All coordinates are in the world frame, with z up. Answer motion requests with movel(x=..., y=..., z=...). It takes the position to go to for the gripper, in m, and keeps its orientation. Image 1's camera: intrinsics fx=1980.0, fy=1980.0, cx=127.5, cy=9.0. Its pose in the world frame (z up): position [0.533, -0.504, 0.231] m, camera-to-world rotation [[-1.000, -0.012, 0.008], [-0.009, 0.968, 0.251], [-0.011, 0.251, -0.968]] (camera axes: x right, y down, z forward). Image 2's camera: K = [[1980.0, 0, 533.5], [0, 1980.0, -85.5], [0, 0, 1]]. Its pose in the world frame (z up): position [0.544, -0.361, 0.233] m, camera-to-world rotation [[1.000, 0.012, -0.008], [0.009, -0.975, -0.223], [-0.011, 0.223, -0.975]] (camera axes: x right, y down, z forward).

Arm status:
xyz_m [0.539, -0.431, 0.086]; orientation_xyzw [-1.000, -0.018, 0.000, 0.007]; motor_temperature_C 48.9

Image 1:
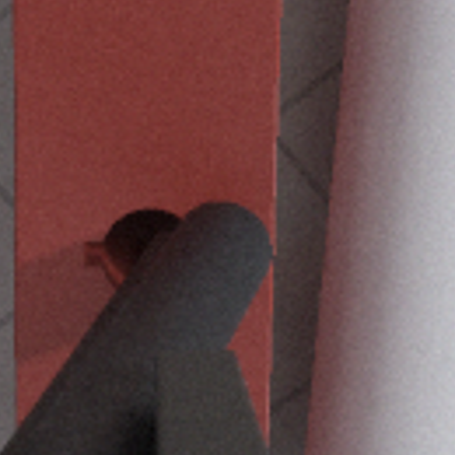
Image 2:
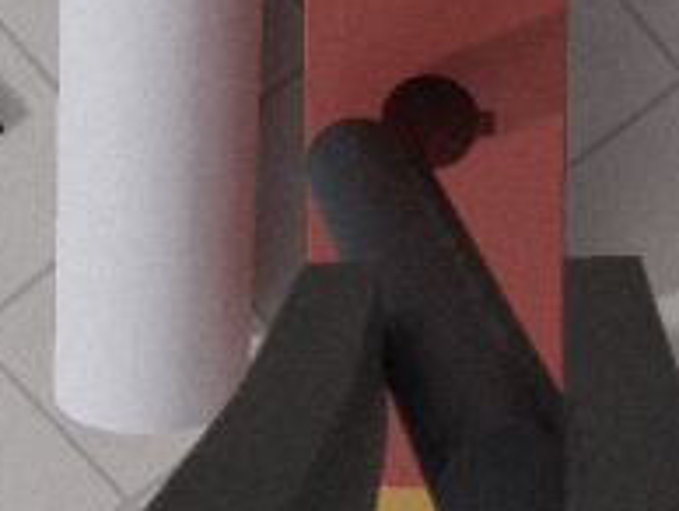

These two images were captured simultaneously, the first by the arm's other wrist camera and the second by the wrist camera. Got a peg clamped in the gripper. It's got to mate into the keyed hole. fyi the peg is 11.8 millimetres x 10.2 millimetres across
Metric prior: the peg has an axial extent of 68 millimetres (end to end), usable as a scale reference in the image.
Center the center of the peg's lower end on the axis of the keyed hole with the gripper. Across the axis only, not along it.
movel(x=0.546, y=-0.428, z=0.086)
